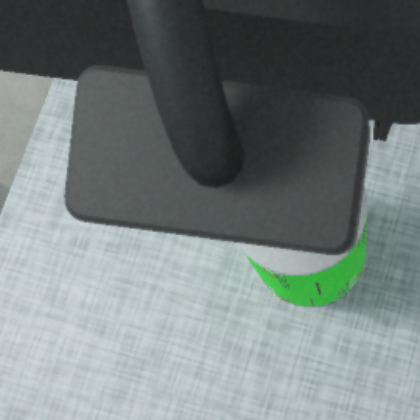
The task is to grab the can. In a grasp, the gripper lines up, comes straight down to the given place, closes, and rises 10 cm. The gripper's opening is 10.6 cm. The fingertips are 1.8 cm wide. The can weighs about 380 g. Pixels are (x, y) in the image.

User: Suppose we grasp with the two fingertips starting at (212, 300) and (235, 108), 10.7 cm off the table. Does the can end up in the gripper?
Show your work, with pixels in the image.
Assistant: Way in: clear.
The fingers overlap it by 0.3 cm from their tips.
They meet a corner or a slope.
That's too steep for friction to hold.
Answer: No
